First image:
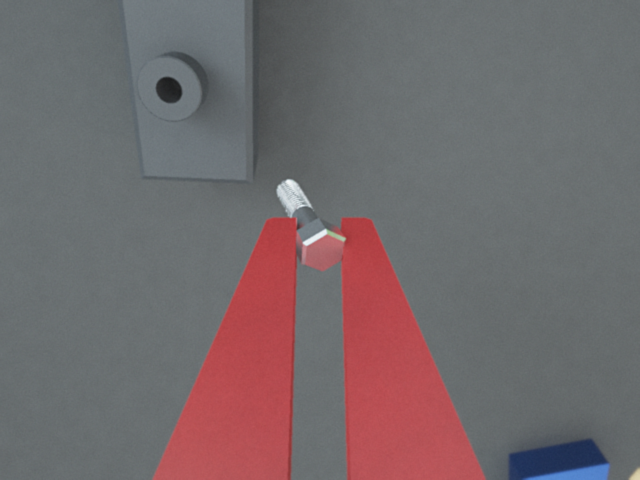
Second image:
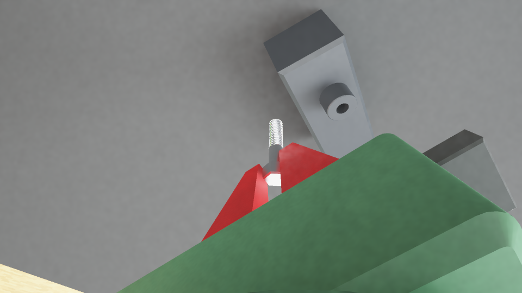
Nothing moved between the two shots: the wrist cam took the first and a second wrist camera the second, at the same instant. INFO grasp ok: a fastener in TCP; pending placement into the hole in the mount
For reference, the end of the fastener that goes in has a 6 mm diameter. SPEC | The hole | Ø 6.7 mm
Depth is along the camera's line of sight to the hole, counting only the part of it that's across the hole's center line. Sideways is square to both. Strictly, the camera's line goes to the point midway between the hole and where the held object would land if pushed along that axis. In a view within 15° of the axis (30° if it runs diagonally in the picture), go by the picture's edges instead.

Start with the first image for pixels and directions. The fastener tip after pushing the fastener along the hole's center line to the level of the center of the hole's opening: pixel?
(287,177)
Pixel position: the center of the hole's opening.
(169,90)
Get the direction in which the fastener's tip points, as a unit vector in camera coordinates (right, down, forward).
[-0.31, -0.52, 0.80]
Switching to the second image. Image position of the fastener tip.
(275,123)
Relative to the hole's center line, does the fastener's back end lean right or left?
left
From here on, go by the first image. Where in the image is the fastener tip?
(287,189)
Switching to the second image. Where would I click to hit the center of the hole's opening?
(342,108)
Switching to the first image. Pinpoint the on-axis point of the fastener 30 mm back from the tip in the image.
(323,250)
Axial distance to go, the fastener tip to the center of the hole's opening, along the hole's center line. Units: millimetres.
9.4 mm
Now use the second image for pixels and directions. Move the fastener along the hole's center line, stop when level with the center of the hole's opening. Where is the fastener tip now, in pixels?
(270,110)
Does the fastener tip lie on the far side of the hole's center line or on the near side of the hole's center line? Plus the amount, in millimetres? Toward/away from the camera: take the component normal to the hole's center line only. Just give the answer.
near side, 22.3 mm
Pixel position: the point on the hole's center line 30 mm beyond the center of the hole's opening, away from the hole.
(370,150)
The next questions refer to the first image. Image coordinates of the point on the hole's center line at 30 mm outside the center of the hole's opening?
(131,117)
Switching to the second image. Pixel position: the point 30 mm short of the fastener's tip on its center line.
(276,178)
